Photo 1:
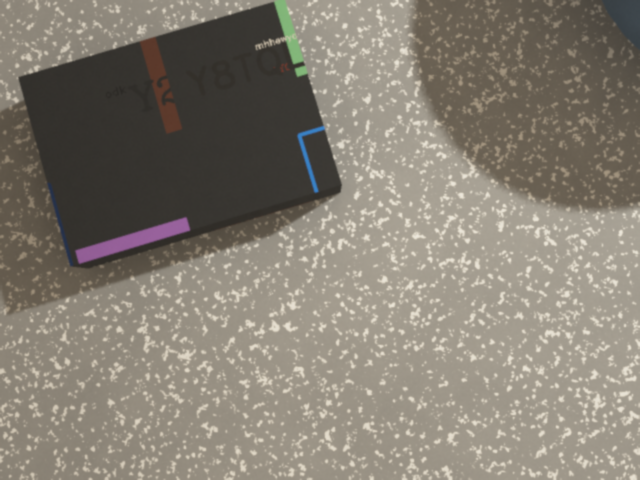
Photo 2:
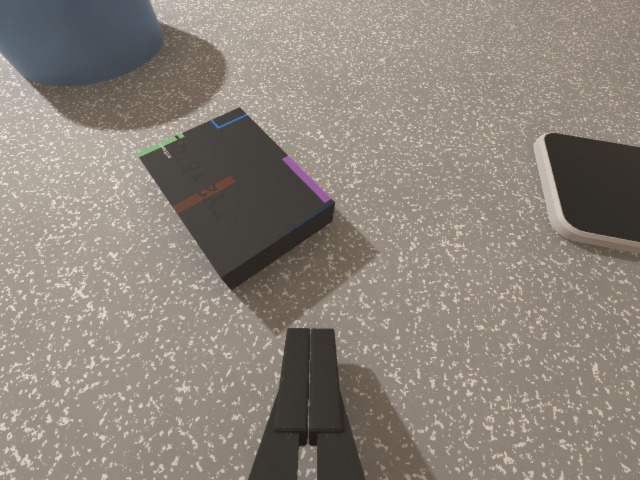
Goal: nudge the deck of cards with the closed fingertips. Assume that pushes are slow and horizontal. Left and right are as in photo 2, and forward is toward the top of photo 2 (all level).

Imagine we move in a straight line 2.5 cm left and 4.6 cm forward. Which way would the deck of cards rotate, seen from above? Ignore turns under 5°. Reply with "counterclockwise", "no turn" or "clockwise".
no turn
